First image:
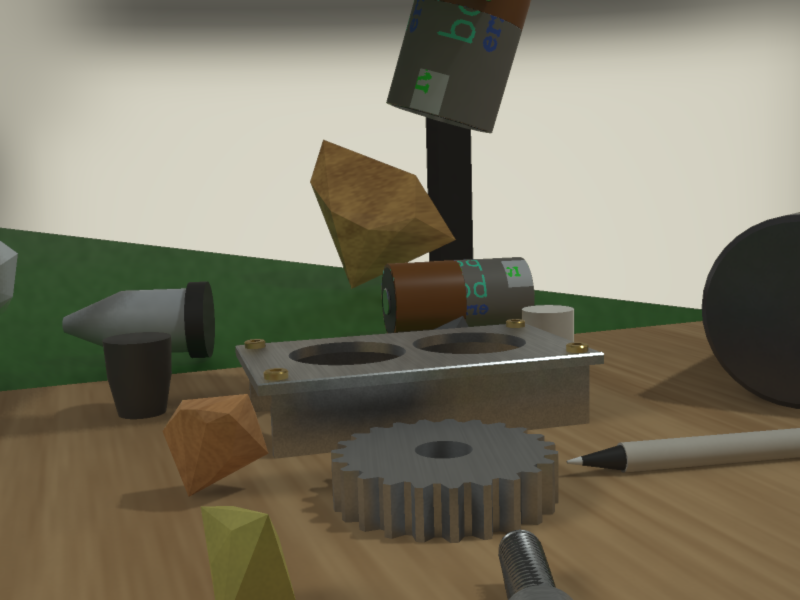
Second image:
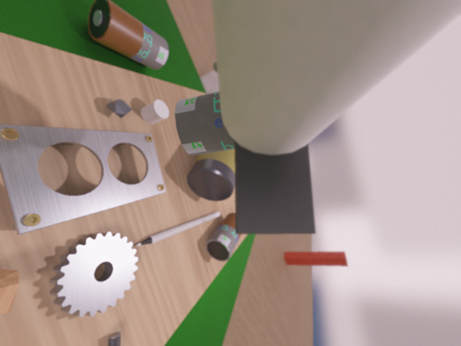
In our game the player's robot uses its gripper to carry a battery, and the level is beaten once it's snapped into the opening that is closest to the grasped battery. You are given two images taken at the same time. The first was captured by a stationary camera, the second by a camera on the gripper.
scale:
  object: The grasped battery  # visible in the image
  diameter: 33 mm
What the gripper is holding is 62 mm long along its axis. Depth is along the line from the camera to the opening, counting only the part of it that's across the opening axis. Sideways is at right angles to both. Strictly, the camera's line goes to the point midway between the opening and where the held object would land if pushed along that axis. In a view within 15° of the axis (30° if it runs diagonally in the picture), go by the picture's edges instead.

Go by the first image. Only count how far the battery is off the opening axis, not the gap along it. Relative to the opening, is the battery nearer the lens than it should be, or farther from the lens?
Farther
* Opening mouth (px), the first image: [469, 342]
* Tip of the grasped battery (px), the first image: [438, 119]
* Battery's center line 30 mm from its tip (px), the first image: [467, 18]
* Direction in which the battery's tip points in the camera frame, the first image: [-0.27, 0.95, 0.16]
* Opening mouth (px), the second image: [129, 163]
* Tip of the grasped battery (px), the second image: [187, 128]
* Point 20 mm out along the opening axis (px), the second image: [146, 157]
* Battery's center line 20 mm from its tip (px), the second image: [219, 122]
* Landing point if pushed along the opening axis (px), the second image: [120, 154]
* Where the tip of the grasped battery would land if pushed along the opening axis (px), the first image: [443, 340]
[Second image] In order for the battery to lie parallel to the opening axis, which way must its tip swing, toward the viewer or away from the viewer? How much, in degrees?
Away, 14°
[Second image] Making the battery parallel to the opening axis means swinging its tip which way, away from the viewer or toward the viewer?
Away
